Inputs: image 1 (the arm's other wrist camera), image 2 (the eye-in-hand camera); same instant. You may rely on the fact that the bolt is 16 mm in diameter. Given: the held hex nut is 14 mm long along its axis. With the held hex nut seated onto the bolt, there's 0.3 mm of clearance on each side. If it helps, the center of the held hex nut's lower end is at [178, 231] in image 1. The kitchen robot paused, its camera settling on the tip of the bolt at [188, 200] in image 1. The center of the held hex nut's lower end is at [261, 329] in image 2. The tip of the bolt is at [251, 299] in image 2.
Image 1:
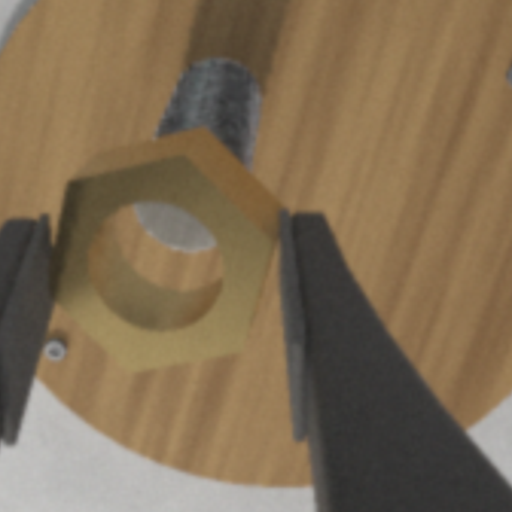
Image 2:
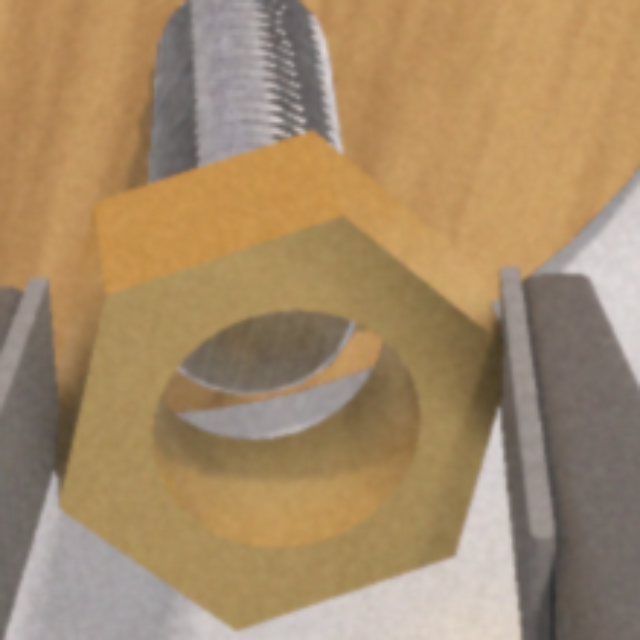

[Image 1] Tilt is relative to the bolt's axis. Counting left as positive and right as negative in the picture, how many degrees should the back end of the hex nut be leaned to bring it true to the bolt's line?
-6°

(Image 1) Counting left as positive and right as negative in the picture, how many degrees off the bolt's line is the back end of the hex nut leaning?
6°

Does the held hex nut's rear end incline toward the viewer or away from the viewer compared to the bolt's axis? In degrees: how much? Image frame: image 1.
Toward, 1 deg

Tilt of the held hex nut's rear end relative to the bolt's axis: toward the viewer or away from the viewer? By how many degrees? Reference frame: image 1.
Toward, 1 deg

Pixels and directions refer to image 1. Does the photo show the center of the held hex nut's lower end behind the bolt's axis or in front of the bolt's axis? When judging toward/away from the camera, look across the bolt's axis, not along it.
Behind

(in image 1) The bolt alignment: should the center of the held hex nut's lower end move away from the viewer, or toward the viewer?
Toward

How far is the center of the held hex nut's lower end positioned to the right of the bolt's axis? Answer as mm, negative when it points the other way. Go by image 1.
-0.2
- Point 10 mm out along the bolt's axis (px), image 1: [181, 227]
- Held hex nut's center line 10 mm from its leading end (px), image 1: [161, 257]
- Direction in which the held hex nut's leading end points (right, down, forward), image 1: [0.16, -0.27, 0.95]
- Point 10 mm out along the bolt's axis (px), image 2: [253, 362]
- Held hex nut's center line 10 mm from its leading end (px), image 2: [280, 402]
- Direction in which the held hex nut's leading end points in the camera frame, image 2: [-0.18, -0.40, 0.90]
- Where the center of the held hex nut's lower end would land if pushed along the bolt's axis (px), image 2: [259, 281]
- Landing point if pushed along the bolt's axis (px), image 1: [184, 209]

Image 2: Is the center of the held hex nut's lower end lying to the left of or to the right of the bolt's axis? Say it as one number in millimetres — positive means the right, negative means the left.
0.6
